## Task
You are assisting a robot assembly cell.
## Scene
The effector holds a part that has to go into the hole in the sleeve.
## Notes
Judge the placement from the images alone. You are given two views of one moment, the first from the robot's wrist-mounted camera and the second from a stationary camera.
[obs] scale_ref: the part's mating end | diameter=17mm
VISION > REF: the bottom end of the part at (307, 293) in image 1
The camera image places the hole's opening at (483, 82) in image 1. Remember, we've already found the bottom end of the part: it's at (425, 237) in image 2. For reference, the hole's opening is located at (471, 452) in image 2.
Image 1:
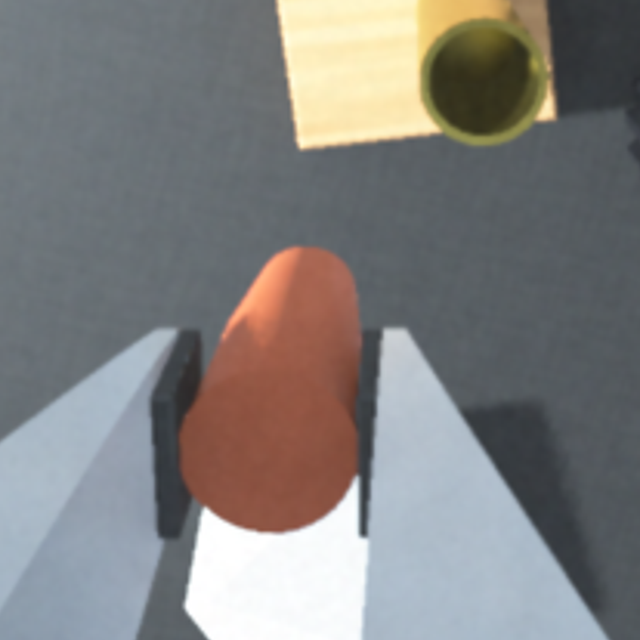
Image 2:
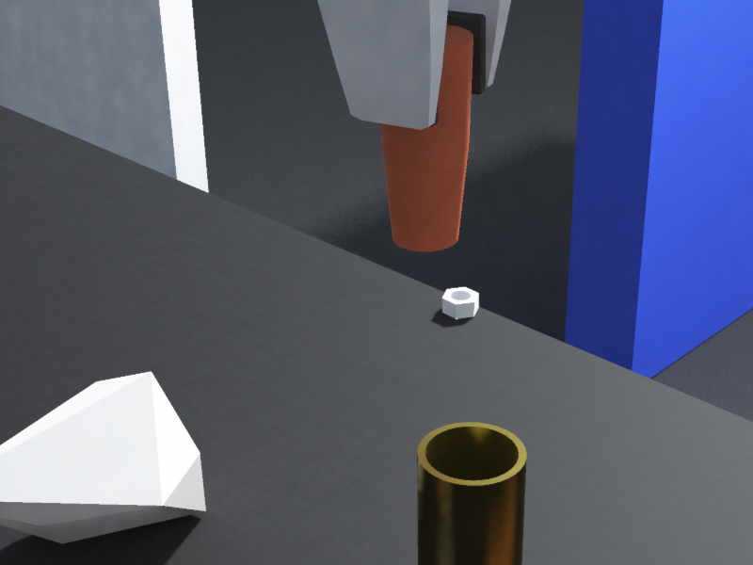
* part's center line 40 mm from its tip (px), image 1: (270, 446)
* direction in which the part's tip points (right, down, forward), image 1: [0.00, -0.19, 0.98]
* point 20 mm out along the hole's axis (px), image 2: (473, 361)
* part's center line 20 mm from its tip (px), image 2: (425, 143)
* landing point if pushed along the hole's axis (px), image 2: (425, 360)
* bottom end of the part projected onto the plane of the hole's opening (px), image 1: (323, 223)

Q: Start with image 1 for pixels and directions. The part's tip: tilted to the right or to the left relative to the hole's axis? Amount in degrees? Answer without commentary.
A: 0°

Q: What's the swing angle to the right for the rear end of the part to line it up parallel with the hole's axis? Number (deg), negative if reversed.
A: 0

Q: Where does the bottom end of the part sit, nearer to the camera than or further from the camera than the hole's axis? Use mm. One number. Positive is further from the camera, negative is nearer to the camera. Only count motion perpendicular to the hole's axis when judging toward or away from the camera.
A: 24.0

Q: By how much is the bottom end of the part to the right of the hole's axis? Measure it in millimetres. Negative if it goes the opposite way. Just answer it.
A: -24.8

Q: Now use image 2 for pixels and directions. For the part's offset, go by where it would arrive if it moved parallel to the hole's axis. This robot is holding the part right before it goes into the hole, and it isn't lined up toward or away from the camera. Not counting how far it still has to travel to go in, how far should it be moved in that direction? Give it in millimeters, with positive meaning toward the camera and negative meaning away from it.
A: +33.2 mm

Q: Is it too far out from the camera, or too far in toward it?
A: Too far out from the camera, 33.2 mm.
